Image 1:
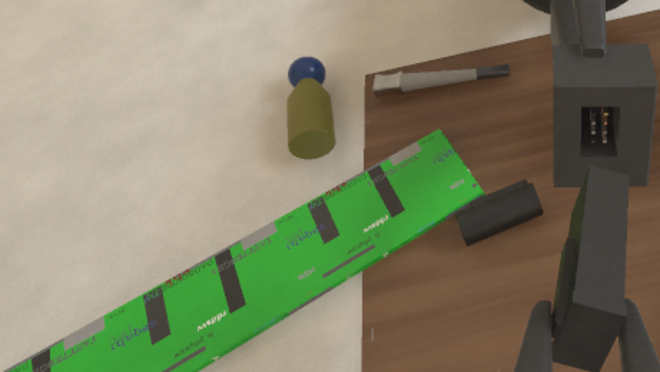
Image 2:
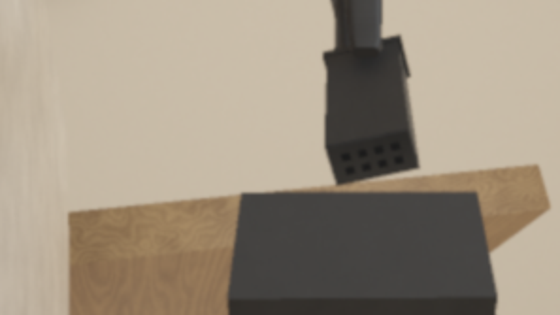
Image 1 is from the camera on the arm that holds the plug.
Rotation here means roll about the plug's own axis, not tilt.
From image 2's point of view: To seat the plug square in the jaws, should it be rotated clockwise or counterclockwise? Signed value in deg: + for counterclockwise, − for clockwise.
-16
